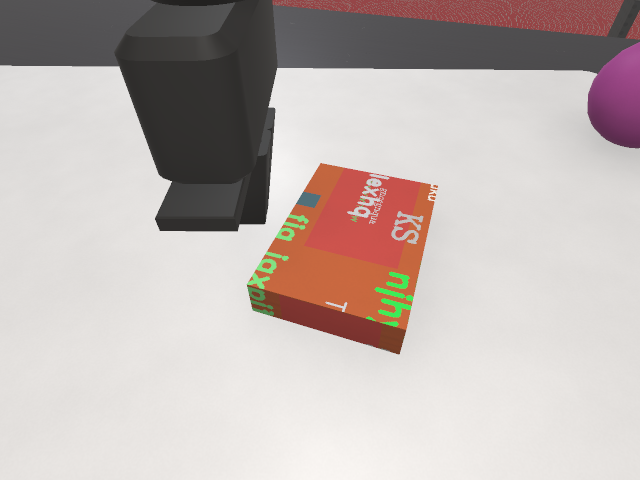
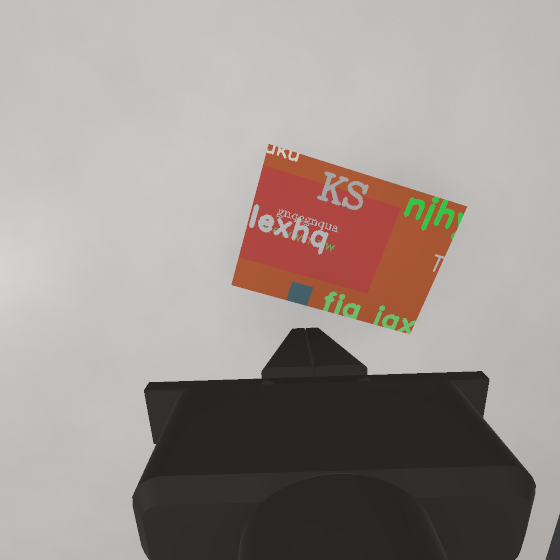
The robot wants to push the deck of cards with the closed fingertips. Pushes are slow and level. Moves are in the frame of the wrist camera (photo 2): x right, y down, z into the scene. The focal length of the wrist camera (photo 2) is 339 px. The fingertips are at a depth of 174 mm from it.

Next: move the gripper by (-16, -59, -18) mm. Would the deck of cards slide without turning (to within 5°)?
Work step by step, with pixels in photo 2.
The push goes from (305, 343) to (274, 221).
In photo 2, it goes mostly up.
The center of mass is at (341, 243).
The push's line passes left of the center of mass.
Pushing up, left of the center of mass, turns it clockwise.
Answer: No.

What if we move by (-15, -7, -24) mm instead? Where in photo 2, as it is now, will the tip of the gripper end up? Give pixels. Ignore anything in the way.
(276, 336)

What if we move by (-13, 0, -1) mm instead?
(281, 343)

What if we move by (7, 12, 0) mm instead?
(319, 367)
